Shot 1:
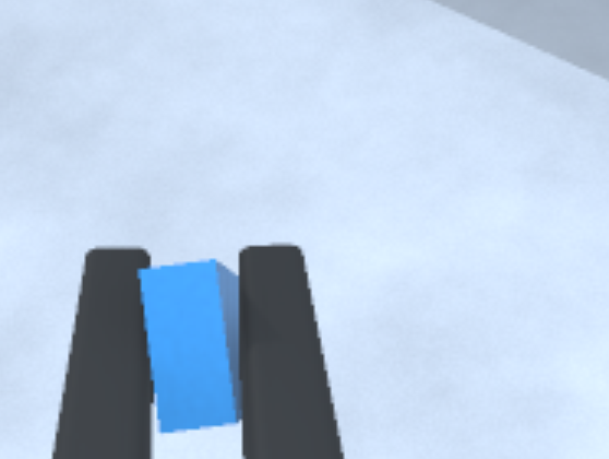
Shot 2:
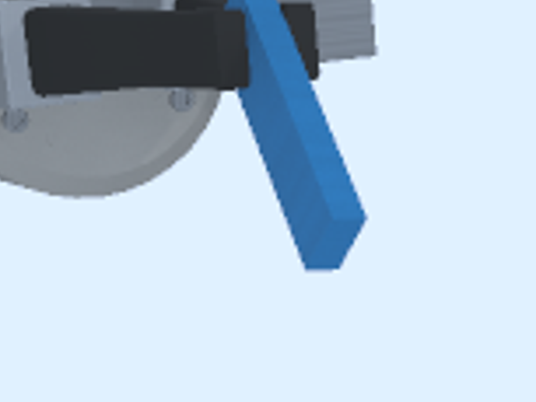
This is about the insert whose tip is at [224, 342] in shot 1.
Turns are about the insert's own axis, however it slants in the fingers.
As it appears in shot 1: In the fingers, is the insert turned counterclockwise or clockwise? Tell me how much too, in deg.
counterclockwise, 7 degrees
